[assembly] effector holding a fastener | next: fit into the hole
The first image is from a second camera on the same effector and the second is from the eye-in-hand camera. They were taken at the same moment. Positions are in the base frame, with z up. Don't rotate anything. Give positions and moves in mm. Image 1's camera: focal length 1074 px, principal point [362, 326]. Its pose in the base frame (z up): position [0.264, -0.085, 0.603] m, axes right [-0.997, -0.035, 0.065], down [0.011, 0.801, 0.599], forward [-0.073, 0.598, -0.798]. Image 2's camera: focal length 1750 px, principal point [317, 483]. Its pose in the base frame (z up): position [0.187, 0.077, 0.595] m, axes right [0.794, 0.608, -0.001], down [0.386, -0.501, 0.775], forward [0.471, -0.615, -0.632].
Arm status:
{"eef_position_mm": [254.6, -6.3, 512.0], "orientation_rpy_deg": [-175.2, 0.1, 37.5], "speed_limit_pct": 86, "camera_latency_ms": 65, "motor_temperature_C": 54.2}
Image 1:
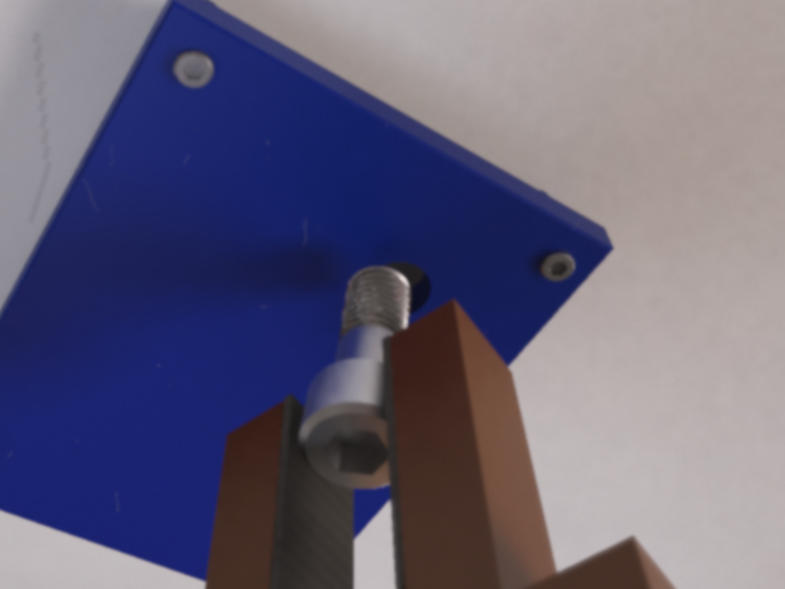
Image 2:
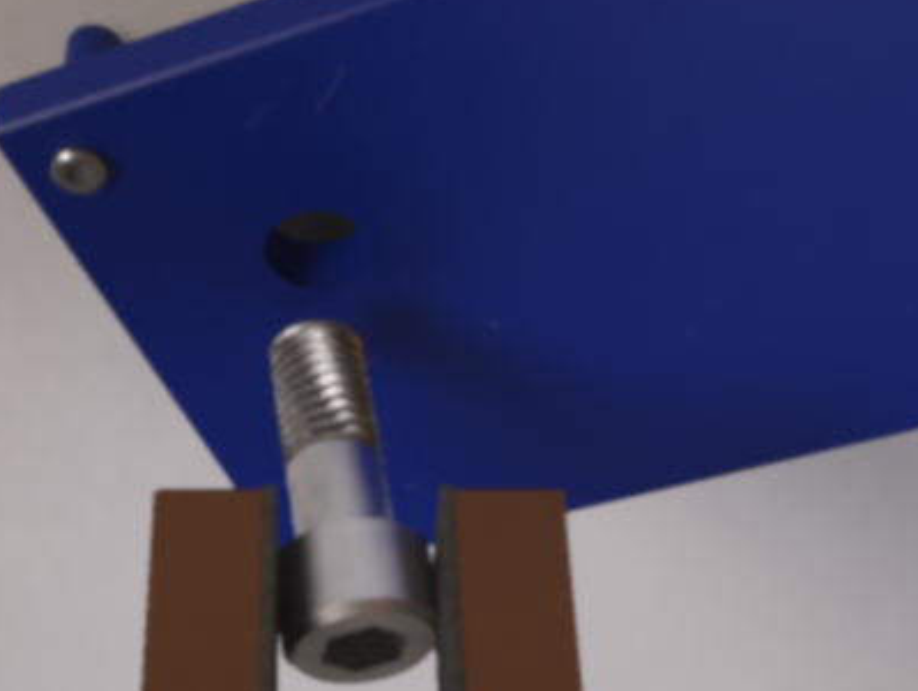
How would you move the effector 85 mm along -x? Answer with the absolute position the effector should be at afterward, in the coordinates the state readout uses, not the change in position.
[169.6, -6.3, 512.0]
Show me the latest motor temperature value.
54.2 C
